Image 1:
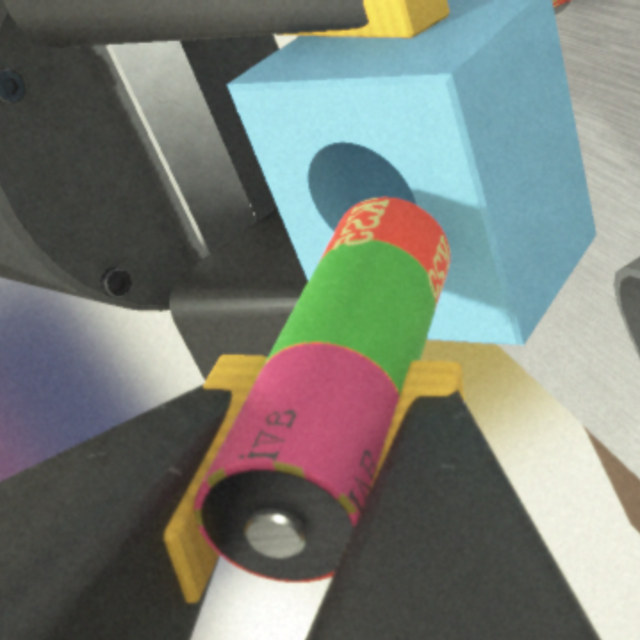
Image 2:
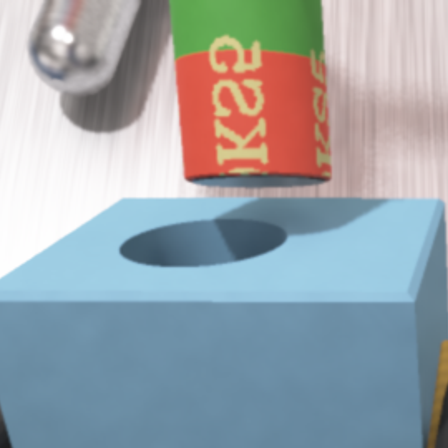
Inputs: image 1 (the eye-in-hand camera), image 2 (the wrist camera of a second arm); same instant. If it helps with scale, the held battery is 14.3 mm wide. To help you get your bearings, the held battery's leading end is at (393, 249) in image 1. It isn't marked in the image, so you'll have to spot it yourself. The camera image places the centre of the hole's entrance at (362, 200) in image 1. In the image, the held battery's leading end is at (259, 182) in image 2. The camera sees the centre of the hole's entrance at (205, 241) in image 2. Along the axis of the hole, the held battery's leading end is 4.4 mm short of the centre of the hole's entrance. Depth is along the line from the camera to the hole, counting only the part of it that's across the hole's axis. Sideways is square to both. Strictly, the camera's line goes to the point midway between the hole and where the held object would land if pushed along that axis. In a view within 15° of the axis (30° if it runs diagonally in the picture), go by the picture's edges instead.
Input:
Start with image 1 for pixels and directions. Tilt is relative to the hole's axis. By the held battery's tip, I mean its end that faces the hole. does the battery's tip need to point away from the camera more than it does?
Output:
no
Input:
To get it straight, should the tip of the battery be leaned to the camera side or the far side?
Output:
Lean it 16° to the camera side.
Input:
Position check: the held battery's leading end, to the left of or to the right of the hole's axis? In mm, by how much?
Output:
6.8 mm right
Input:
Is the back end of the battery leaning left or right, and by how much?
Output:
Right, 9°
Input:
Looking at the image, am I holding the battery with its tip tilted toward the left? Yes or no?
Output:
Yes
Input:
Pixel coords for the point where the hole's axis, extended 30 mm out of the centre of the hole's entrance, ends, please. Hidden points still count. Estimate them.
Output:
(221, 336)
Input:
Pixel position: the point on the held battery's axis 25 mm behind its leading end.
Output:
(347, 361)
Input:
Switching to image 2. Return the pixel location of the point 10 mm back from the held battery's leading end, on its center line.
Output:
(252, 79)
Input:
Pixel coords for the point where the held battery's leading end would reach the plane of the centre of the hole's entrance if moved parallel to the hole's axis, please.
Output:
(265, 225)
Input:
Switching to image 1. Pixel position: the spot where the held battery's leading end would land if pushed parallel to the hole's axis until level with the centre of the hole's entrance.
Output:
(409, 231)
